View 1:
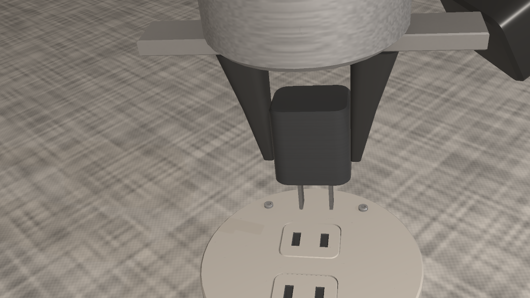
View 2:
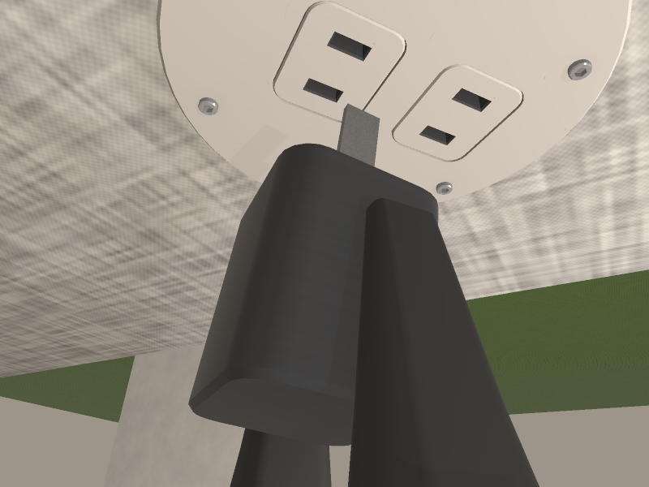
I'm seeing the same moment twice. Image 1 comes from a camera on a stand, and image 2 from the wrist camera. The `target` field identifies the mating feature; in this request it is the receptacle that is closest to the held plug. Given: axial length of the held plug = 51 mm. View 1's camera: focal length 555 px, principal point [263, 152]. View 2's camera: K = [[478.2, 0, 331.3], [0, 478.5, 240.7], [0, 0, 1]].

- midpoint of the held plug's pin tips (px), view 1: [316, 205]
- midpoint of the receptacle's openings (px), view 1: [310, 239]
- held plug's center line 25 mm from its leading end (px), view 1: [313, 155]
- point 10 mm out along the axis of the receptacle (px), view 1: [309, 223]
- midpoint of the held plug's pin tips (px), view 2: [345, 134]
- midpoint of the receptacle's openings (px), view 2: [335, 69]
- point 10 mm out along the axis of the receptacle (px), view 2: [334, 103]
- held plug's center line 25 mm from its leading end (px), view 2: [326, 250]
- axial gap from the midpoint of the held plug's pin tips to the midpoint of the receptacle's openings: 21 mm
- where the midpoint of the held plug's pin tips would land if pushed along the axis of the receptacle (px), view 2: [347, 57]
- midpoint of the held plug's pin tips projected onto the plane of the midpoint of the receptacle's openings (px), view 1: [318, 241]
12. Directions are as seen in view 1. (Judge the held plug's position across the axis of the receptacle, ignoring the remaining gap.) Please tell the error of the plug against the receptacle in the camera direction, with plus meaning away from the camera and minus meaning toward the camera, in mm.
-1 mm
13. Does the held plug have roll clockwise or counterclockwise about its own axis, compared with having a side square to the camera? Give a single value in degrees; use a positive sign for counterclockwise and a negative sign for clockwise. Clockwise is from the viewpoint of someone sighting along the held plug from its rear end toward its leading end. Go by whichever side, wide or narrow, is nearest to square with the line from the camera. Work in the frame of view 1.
-6.5
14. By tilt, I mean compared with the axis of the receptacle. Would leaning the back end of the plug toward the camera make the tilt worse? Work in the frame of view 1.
No
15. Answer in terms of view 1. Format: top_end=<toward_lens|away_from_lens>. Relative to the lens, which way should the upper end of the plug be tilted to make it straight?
top_end=toward_lens
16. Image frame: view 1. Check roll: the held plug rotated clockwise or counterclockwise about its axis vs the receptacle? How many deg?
0.1 degrees counterclockwise
